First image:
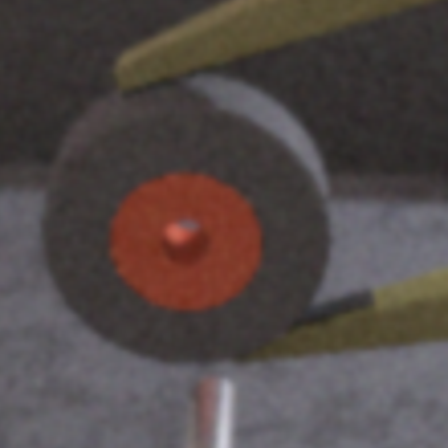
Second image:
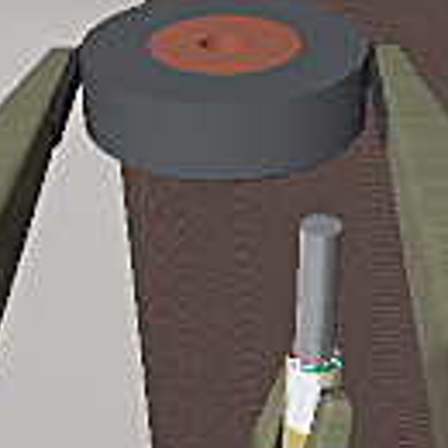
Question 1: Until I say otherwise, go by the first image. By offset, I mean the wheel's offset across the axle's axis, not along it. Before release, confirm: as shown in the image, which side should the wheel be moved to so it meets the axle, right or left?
Right
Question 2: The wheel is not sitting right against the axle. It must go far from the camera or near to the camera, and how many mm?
Far from the camera, by 14 mm.
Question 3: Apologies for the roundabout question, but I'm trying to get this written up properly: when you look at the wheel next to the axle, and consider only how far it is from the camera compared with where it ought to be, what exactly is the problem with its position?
It's too close to the camera
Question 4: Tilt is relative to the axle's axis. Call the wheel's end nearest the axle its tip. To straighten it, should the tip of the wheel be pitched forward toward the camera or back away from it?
The tip should be pitched forward toward the camera.
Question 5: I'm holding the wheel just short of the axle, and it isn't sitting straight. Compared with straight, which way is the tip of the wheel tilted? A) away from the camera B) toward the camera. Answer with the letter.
A
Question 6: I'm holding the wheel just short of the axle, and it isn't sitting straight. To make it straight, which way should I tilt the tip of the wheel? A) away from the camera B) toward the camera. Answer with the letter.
B
